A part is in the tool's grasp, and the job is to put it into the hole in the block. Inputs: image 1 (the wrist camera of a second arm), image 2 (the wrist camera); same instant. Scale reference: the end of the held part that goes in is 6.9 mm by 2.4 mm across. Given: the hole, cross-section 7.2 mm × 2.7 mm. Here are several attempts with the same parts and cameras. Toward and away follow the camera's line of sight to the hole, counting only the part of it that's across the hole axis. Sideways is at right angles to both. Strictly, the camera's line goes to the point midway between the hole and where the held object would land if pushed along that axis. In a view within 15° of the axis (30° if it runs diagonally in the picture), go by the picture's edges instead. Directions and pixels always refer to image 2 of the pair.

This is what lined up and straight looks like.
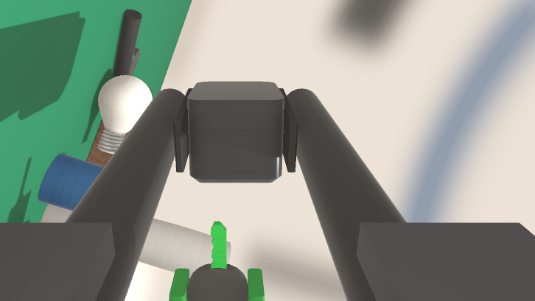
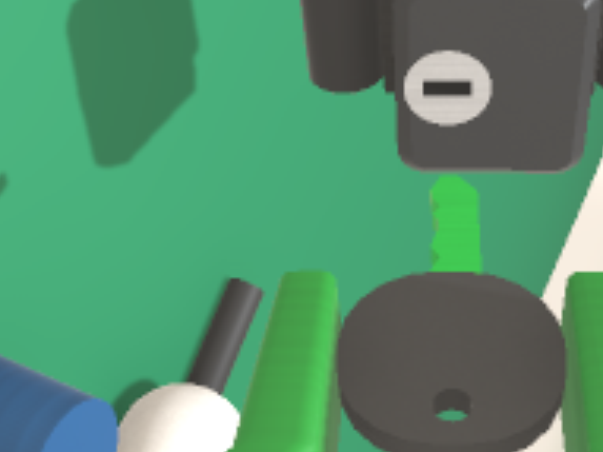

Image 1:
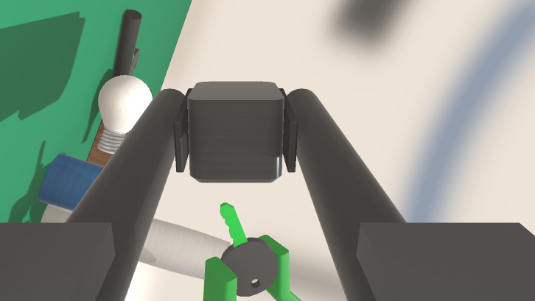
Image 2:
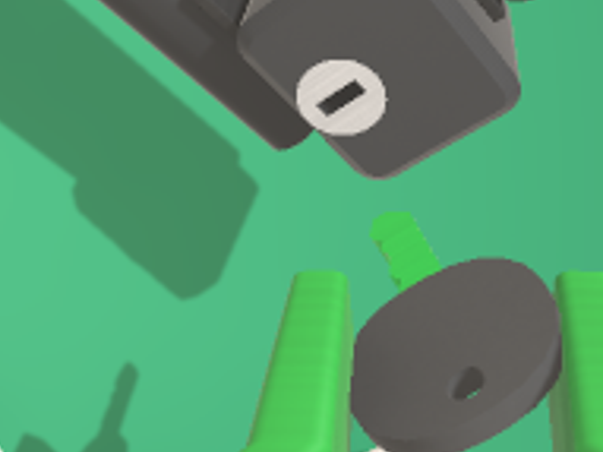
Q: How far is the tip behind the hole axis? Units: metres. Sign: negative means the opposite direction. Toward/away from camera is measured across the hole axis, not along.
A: 0.0052
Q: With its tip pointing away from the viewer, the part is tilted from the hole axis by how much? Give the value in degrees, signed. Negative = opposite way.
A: 14
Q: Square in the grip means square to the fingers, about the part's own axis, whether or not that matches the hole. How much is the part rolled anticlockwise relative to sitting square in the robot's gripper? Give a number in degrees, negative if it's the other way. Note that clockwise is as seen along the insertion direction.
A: 26
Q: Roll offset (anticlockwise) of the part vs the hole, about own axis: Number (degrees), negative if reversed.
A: -11
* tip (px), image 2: (384, 221)
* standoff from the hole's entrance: 0.0205 m

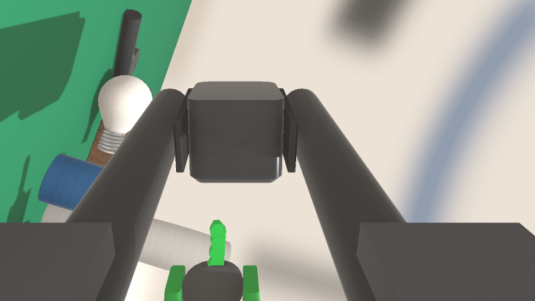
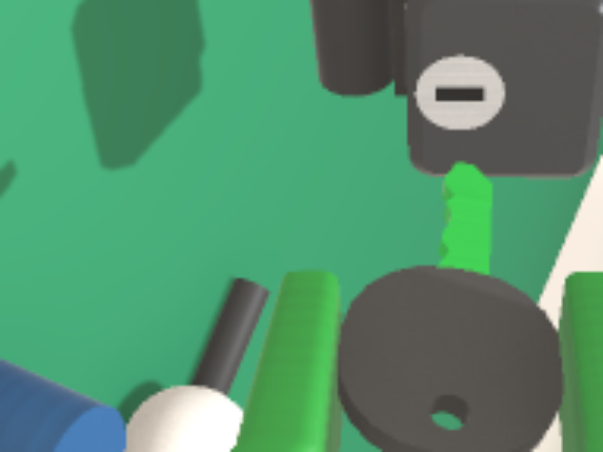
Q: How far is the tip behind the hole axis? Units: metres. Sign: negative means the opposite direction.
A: -0.0021
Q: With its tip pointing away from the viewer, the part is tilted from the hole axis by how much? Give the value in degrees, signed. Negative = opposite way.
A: -4
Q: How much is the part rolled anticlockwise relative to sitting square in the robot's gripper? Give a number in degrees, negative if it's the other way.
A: -9
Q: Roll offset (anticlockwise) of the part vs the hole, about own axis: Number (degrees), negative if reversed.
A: -10
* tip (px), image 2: (463, 170)
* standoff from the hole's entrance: 0.0214 m

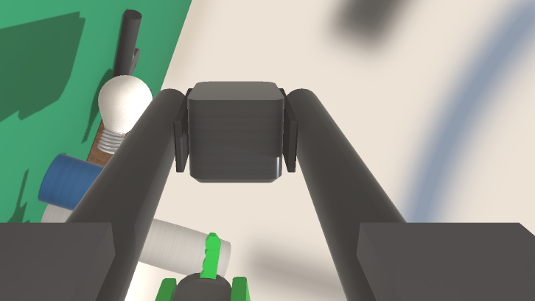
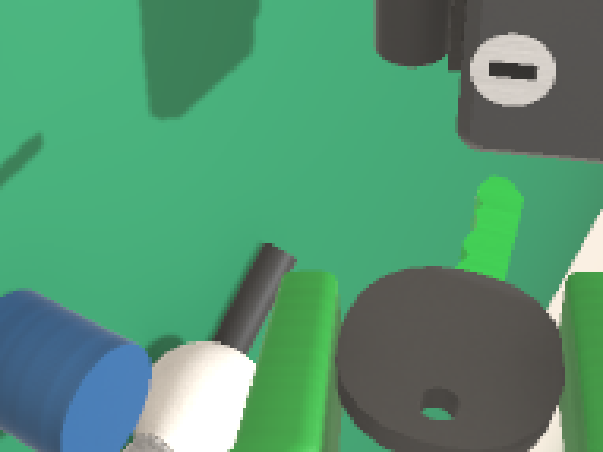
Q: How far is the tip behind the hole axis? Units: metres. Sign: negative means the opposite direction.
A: 0.0003
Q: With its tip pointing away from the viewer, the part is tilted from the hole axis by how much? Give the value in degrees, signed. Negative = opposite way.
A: 0
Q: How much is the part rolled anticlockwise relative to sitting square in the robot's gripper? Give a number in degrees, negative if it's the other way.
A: -8
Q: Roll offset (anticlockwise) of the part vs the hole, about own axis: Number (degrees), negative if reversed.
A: -4
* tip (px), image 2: (499, 184)
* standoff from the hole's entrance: 0.0282 m

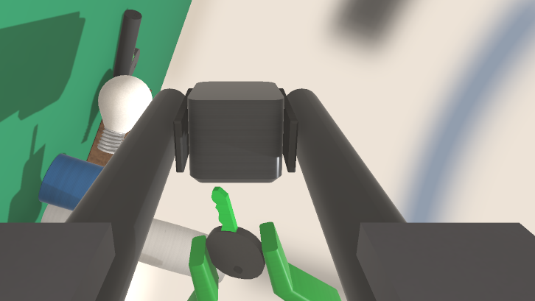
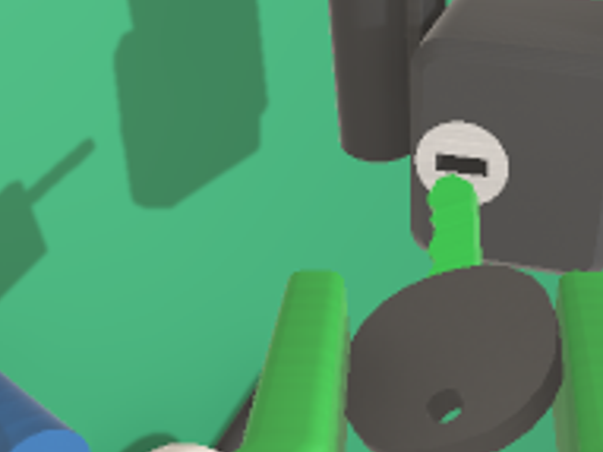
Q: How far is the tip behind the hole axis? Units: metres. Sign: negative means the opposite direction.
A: -0.0016
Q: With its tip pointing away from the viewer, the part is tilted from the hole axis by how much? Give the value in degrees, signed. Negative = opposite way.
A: -3
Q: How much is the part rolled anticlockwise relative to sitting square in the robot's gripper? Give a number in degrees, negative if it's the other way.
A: 22
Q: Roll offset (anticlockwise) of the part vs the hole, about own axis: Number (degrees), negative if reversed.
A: 22
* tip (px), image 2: (448, 183)
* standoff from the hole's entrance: 0.0084 m
